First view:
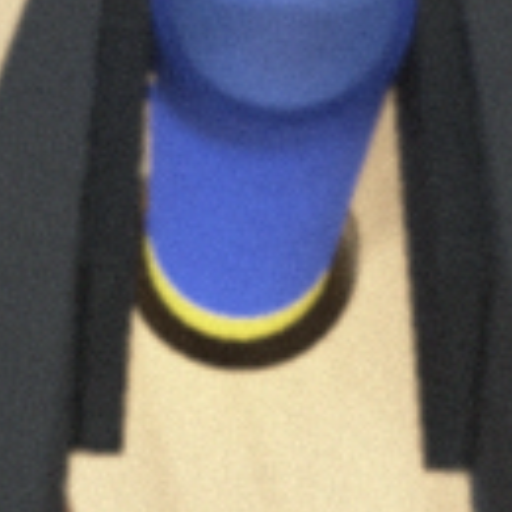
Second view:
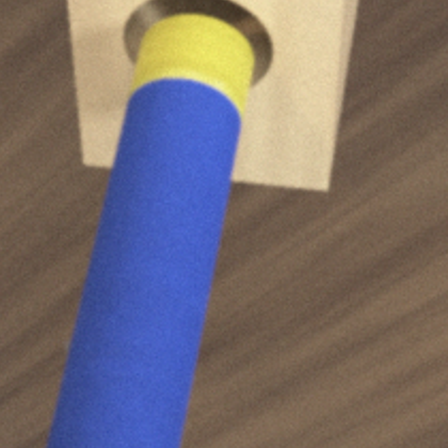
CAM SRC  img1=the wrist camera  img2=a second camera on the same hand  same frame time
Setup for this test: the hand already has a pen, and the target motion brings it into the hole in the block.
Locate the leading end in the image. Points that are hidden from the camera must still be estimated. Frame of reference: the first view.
[238, 249]
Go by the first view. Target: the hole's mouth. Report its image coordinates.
[240, 251]
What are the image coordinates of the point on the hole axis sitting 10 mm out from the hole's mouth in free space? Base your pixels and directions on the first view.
[245, 222]
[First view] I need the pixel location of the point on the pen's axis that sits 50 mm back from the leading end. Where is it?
[270, 71]
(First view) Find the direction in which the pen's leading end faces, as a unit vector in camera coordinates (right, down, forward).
[-0.02, 0.29, 0.96]
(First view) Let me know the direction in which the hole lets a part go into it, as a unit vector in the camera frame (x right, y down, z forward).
[-0.02, 0.29, 0.96]
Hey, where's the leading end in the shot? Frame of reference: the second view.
[198, 48]
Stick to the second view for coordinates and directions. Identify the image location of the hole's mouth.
[197, 46]
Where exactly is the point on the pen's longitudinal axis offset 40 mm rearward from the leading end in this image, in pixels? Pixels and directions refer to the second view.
[123, 398]
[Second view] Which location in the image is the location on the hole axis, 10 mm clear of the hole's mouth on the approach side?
[180, 126]
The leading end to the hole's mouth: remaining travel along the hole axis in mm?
0.2 mm
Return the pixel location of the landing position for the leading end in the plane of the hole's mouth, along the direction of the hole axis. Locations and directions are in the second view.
[198, 47]
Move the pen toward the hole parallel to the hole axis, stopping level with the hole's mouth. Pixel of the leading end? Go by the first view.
[238, 249]
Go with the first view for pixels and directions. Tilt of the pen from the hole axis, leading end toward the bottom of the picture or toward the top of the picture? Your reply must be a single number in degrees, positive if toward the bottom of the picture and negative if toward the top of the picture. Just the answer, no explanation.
0
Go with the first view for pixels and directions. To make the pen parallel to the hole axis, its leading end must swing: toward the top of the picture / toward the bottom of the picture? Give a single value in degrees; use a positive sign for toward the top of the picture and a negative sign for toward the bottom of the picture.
0
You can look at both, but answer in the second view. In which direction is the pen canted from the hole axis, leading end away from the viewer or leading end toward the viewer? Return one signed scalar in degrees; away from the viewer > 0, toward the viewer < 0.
0
